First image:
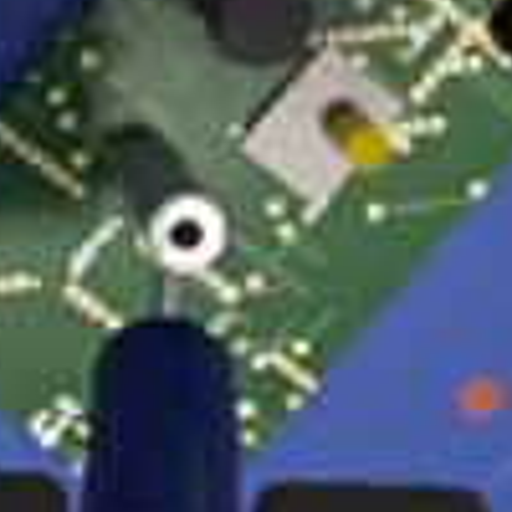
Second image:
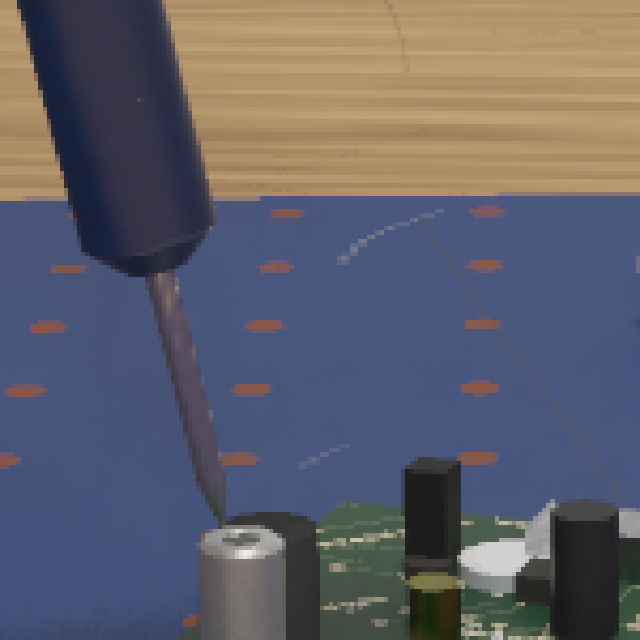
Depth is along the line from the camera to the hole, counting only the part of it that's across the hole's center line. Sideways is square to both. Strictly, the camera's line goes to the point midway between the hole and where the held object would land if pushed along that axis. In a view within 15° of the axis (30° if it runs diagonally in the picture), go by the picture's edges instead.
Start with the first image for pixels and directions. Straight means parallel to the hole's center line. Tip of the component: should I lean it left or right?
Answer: Left.
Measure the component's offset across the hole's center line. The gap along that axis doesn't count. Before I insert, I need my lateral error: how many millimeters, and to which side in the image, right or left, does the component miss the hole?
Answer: 2 mm, left
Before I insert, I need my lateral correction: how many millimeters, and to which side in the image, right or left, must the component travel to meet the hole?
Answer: 2 mm, right
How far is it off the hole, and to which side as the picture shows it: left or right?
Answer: 2 mm to the left
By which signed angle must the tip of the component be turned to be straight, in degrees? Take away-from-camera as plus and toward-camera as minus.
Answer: -6°
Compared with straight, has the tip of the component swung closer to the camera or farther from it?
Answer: farther
